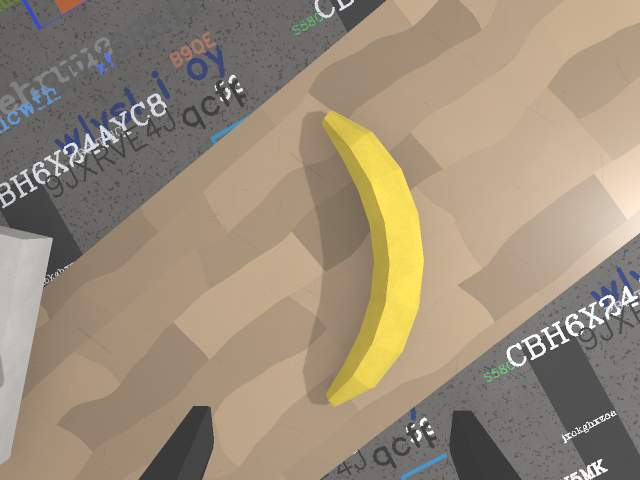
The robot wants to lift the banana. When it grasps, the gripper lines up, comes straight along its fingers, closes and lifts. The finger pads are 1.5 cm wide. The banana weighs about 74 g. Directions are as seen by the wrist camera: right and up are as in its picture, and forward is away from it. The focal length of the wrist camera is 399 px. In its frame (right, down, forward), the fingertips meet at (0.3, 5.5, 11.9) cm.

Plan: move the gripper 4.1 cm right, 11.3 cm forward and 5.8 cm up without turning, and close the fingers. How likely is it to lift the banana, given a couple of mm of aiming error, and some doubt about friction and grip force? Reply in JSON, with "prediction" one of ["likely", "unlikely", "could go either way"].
{"prediction": "could go either way"}

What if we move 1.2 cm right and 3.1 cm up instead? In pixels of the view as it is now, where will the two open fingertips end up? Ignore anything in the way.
(252, 319) and (491, 321)

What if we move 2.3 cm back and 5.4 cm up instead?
(186, 243) and (483, 244)

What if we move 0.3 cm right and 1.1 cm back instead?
(214, 444) and (477, 449)

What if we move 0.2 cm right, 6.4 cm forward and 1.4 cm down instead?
(253, 389) and (408, 391)
